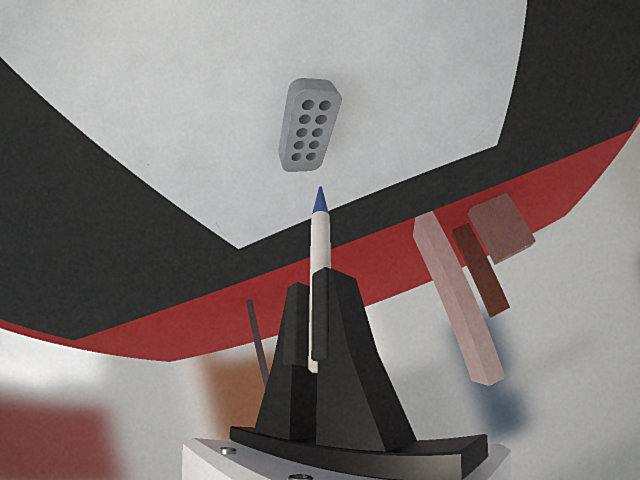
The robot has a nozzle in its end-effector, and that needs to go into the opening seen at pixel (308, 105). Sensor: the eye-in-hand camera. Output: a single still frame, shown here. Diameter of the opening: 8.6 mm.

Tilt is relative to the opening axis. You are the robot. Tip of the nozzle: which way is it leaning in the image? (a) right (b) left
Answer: a

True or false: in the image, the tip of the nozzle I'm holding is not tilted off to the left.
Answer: True

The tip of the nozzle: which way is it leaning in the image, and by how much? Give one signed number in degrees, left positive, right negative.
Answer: -13°

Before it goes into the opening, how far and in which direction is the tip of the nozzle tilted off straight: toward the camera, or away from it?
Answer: 11° away from the camera

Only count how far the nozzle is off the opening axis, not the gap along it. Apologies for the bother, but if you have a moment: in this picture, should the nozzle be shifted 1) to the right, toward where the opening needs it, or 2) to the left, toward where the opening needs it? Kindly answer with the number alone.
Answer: 1

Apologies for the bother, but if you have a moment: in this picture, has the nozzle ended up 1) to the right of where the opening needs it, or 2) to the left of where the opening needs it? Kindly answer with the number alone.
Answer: 2

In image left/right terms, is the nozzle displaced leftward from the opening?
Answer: Yes

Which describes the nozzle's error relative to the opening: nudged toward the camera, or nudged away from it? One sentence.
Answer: It's nudged toward the camera.

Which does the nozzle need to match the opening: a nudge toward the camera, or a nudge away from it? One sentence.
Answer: It needs a nudge away from the camera.
